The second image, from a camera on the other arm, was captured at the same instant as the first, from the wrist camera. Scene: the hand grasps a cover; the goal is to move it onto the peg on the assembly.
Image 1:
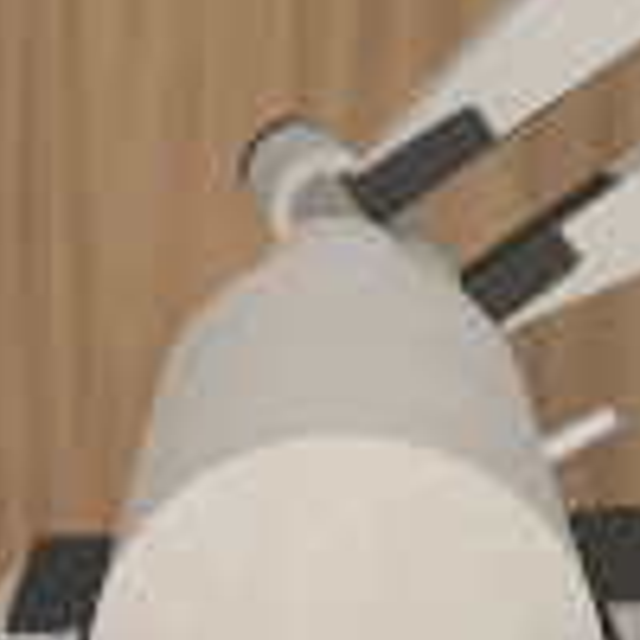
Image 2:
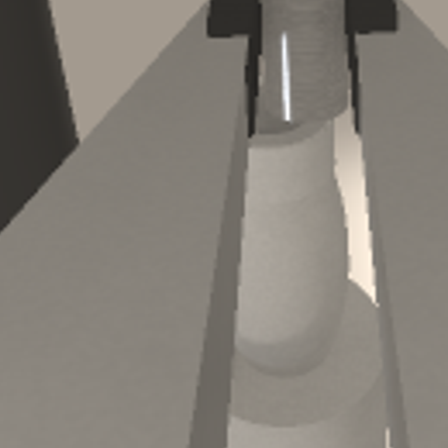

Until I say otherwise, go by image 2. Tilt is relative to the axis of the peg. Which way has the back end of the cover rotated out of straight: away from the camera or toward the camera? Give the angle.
Away from the camera, 9°
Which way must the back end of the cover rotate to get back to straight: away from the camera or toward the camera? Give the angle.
Toward the camera, 9°
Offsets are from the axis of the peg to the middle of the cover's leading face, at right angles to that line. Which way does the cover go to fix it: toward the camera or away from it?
Toward the camera, 6.6 mm.
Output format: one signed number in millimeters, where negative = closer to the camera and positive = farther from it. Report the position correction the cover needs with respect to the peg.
-6.6
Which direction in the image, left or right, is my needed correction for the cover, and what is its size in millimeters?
Right, 4.9 mm
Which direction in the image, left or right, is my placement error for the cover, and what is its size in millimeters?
Left, 4.9 mm
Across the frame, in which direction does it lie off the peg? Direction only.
left
